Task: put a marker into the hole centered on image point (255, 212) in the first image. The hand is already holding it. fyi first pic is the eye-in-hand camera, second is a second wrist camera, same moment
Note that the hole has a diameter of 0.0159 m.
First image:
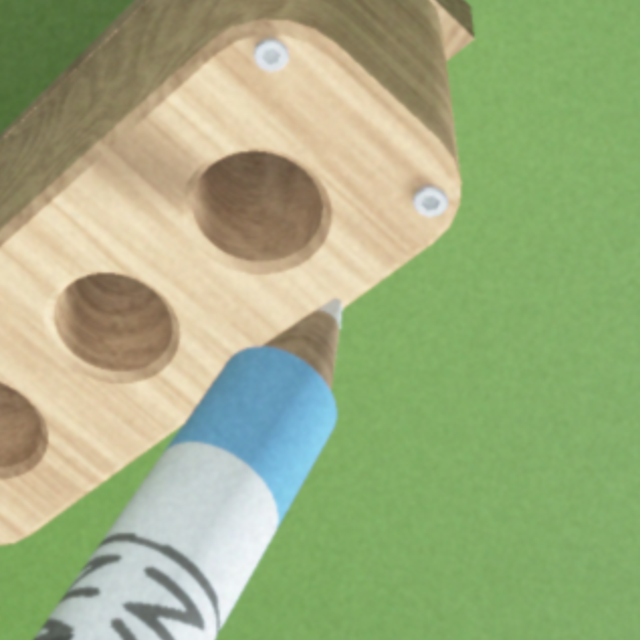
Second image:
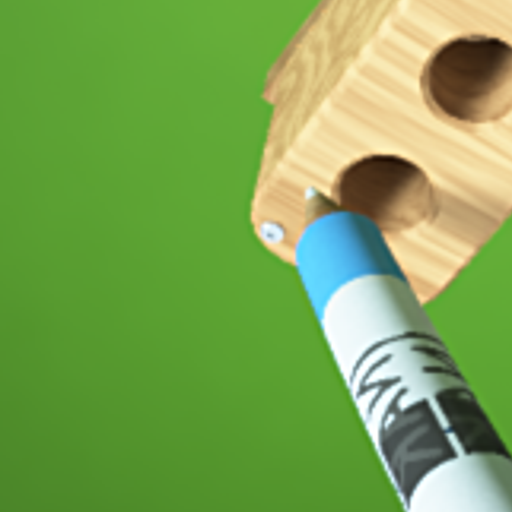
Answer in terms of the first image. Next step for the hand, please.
Swing the marker's back end 18.6° to the right and 2.7° toward the viewer, pivoting on its leading end. Shift the marker 10 mm to the left and 7 mm toward the viewer. Then push it straight in.
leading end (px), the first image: [337, 302]
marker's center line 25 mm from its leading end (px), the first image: [254, 434]
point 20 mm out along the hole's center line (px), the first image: [243, 308]
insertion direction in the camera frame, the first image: [0.21, -0.44, 0.87]
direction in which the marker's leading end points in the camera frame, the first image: [0.51, -0.44, 0.74]
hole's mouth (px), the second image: [385, 198]
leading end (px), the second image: [311, 190]
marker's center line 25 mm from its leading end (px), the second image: [352, 276]
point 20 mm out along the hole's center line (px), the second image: [382, 275]
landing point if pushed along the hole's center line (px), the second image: [315, 167]
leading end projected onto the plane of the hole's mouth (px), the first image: [338, 272]
